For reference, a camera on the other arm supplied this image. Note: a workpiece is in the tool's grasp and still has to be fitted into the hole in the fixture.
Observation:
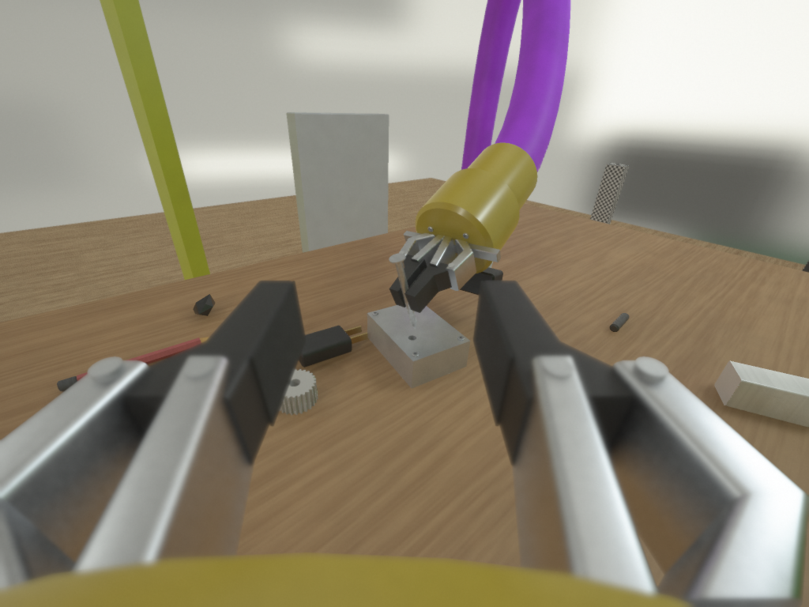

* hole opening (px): (412, 337)
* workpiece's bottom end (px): (415, 328)
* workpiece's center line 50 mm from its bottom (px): (402, 279)
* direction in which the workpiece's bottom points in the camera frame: [0.20, 0.77, 0.60]
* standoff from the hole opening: 4.7 mm
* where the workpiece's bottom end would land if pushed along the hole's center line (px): (415, 333)
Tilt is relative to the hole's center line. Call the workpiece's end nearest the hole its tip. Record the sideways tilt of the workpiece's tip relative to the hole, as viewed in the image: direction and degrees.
Right, 13°
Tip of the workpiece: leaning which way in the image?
Right
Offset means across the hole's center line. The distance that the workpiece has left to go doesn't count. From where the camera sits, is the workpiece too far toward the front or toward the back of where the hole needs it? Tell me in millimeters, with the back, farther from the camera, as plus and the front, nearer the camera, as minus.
+6.5 mm
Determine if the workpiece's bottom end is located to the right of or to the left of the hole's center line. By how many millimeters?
right, 2.0 mm
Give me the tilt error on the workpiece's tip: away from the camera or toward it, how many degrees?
Away from the camera, 9°
